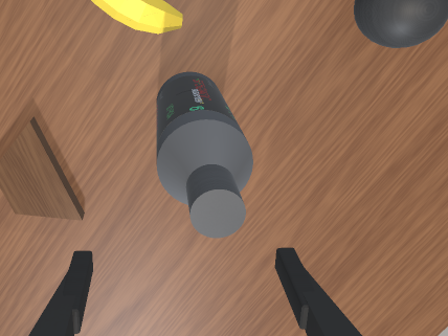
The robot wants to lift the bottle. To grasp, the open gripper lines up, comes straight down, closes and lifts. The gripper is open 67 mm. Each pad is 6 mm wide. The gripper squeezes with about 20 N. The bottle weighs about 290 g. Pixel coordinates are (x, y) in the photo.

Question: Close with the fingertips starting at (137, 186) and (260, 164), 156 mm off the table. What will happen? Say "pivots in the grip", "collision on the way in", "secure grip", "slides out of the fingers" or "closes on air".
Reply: slides out of the fingers
